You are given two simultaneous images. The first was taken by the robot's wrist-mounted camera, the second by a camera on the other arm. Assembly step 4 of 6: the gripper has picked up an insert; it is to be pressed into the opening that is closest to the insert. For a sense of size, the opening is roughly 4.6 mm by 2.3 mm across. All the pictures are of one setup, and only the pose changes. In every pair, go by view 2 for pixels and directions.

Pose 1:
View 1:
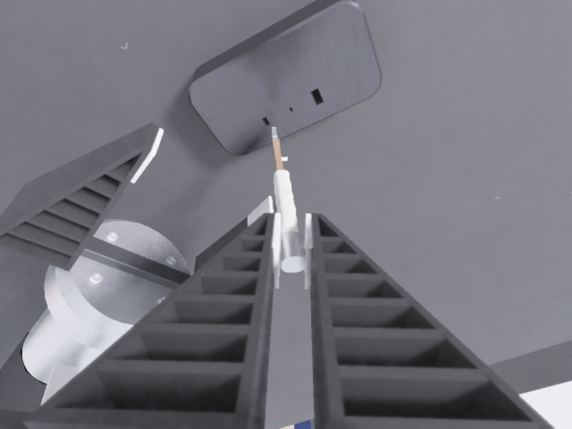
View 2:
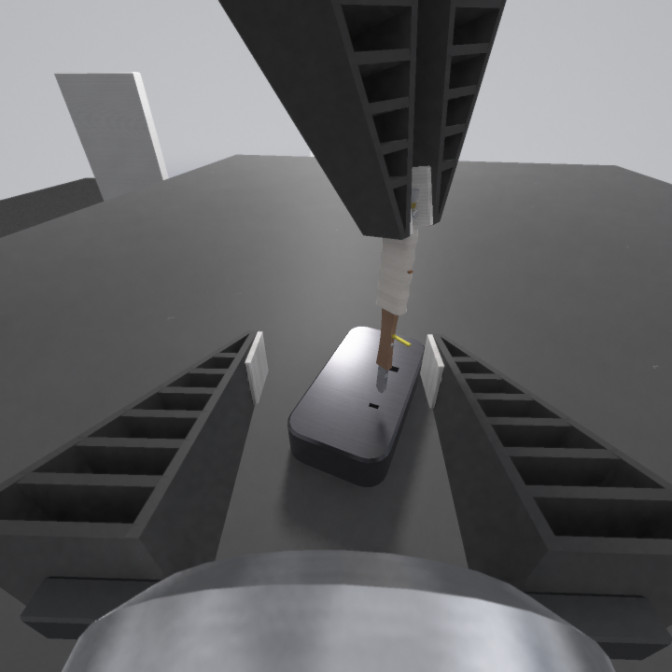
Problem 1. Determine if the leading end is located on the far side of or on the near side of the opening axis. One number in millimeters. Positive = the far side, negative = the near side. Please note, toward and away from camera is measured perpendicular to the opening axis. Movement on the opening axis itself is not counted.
2.6
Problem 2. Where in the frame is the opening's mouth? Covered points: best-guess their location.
(373, 406)
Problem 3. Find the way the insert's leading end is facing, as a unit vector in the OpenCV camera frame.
[-0.02, 0.83, 0.55]

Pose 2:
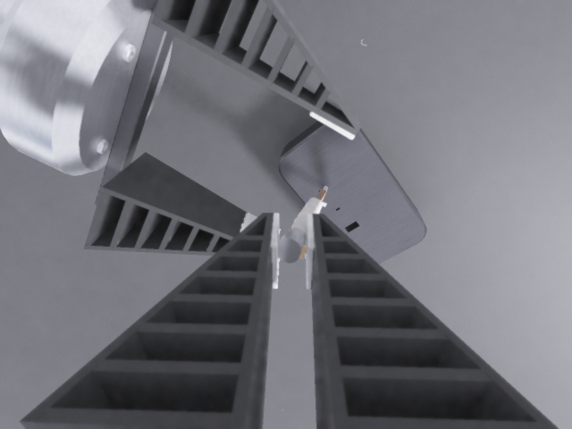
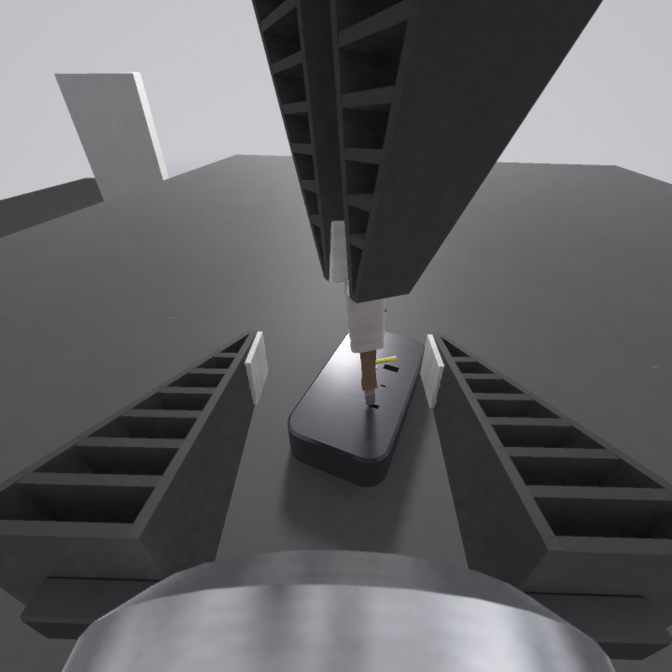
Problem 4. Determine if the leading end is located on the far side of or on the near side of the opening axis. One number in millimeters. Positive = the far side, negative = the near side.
0.4
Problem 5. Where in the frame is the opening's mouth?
(373, 406)
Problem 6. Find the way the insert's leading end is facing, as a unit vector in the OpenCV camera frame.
[0.10, 0.65, 0.75]
